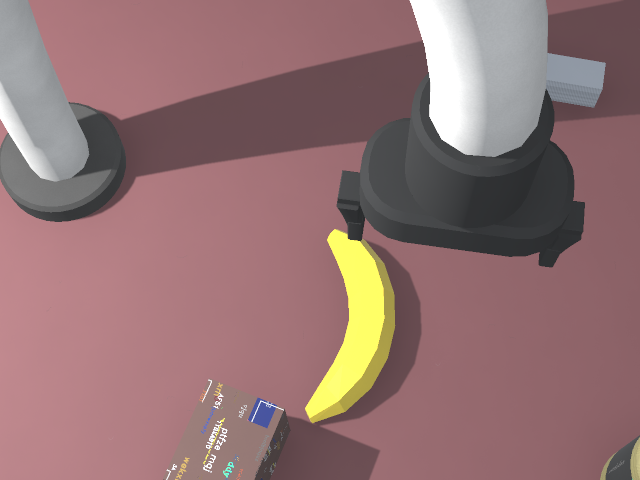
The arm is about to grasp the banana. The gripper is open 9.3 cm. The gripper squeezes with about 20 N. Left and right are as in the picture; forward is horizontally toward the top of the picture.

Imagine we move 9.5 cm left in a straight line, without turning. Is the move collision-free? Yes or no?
Yes
